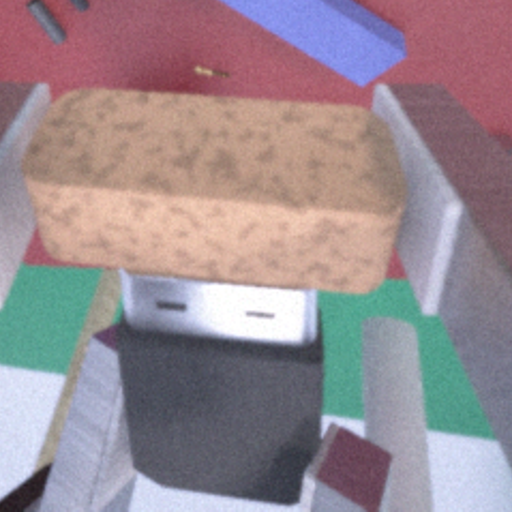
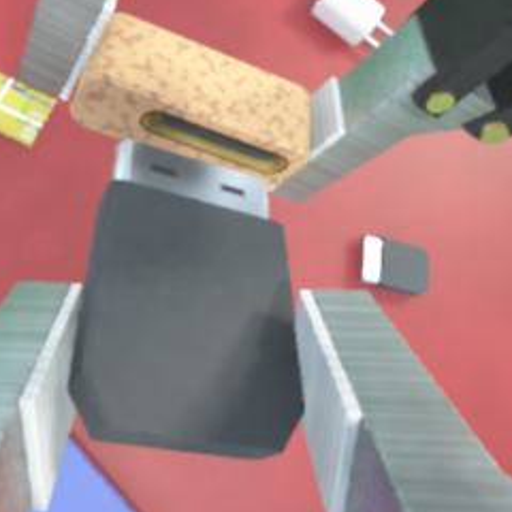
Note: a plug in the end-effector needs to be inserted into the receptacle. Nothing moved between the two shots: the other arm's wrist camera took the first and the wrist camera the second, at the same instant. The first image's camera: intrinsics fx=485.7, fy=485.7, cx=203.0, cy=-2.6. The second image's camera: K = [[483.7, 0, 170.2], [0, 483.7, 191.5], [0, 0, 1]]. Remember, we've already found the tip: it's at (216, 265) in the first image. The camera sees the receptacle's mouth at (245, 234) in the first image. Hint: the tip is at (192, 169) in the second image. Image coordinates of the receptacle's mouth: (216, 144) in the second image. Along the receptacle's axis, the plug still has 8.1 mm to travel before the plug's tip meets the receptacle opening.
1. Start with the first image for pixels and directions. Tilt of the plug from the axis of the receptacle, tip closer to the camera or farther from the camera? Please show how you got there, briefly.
Tip at (216, 265)
30 mm back along its center line: (222, 397)
If it were straight, that would be at (217, 360)
The difference has a component of 37.7 px closer to the camera
At about 6.34 px/mm, that's 37.7 / 6.34 = 5.9 mm
Its tail end leans asin(5.9 / 30) = 11° that way, so its tip points farther from the camera
Answer: farther
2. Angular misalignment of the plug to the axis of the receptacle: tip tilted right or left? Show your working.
Tip at (216, 265)
30 mm back along its center line: (222, 397)
If it were straight, that would be at (217, 360)
The difference has a component of 5.8 px right
At about 5.42 px/mm, that's 5.8 / 5.42 = 1.1 mm
Its tail end leans asin(1.1 / 30) = 2° that way, so its tip points left
Answer: left
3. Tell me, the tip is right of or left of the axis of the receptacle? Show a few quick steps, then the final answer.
Tip at (216, 265), receptacle at (245, 234)
Gap along the axis ≈ 8.1 mm
Pushed straight in, it lands at (215, 233)
Its miss has a component of 29.7 px left
Scale that way ≈ 6.6 px/mm
Offset = 29.7 / 6.6 = 4.5 mm
Answer: left
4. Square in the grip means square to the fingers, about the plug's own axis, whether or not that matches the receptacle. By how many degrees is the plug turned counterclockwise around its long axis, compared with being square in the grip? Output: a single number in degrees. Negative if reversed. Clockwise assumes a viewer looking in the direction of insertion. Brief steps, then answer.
Across its tip, its midline runs from (121, 258) to (317, 274)
Square in the fingers, that would run from (138, 230) to (312, 309)
So it's rolled about 23° clockwise
Answer: -23
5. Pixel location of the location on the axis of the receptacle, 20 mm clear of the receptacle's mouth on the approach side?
(243, 308)
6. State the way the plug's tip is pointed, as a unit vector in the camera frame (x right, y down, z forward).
[-0.05, -0.95, -0.30]
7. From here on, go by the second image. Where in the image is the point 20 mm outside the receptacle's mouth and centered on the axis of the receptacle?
(204, 230)
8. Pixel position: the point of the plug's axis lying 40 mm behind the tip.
(189, 373)
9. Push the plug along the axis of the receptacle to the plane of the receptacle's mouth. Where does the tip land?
(197, 136)
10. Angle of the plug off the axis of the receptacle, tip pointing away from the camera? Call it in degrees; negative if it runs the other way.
+10
